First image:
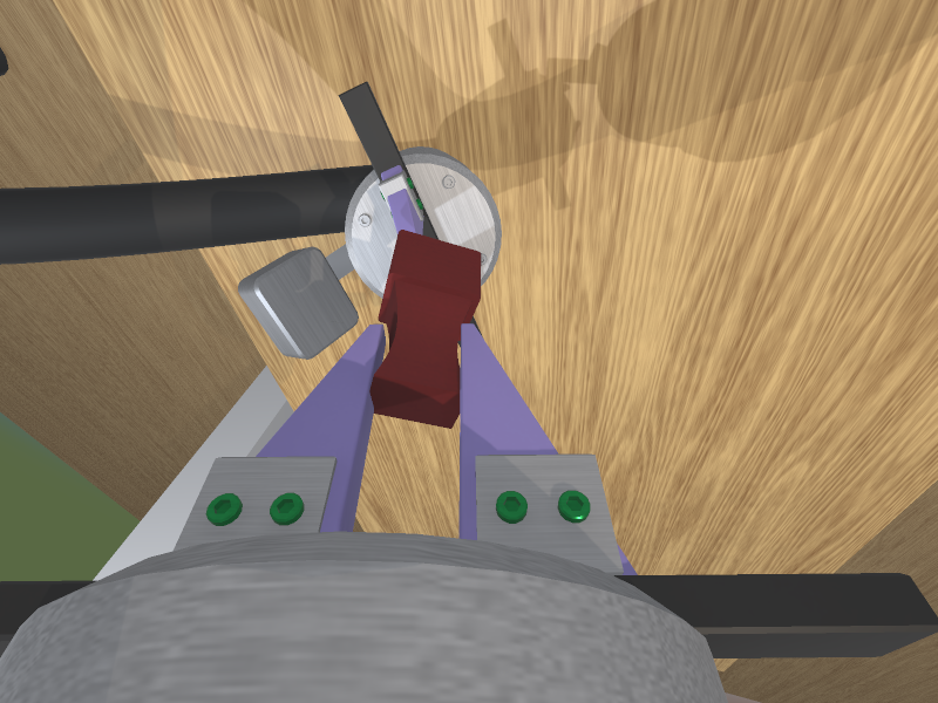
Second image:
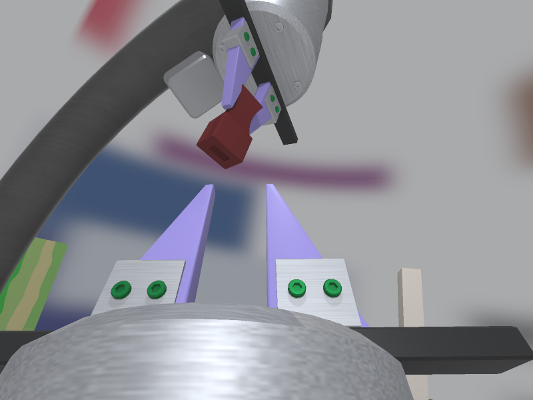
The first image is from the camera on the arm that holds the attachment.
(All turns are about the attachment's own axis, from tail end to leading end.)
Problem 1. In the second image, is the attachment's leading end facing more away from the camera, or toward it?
toward

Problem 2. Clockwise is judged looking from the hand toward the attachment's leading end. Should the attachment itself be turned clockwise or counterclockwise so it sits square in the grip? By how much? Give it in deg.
counterclockwise, 18°

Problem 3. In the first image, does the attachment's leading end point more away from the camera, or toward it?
away
